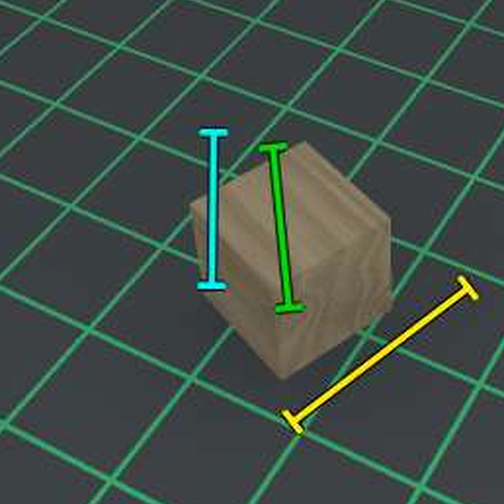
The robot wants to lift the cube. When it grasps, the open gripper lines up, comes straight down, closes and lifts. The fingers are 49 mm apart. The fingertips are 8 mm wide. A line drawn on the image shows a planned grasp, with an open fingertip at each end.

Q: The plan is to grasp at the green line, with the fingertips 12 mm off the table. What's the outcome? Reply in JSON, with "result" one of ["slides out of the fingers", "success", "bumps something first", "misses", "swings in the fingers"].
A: {"result": "bumps something first"}
